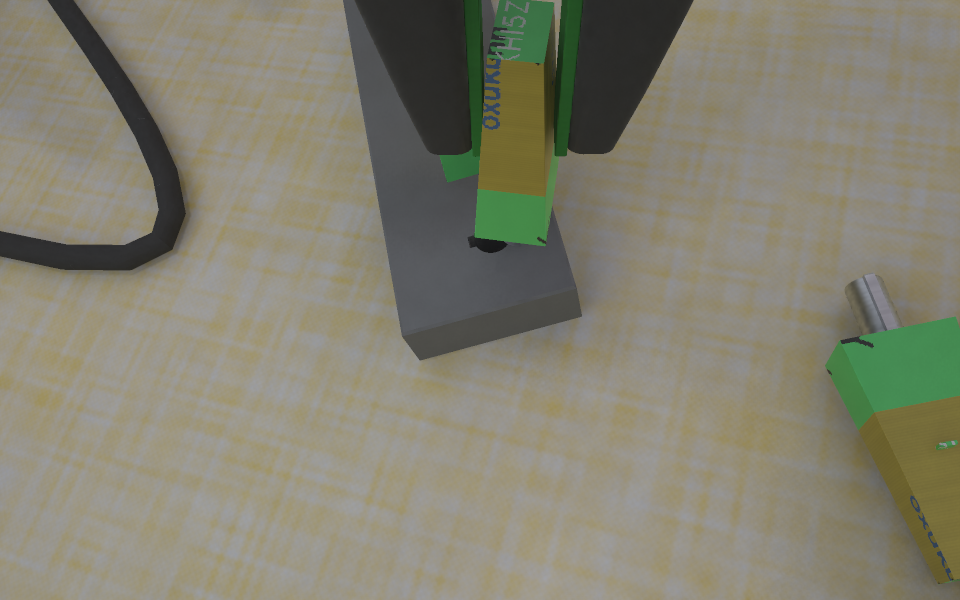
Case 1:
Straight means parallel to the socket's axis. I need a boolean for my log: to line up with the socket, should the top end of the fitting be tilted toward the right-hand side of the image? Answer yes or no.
no
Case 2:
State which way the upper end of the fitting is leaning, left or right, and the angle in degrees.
Right, 10 degrees
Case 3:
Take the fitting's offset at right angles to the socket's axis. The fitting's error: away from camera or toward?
Toward the camera.
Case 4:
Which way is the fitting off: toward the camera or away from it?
Toward the camera, 1.3 mm.
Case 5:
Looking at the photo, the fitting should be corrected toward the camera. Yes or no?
No
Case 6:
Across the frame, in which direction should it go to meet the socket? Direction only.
left
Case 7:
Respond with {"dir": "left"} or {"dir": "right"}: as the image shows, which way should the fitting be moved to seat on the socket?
{"dir": "left"}
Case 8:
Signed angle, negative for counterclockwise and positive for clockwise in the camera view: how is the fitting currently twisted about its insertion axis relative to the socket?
21°
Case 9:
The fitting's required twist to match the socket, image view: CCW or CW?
CCW
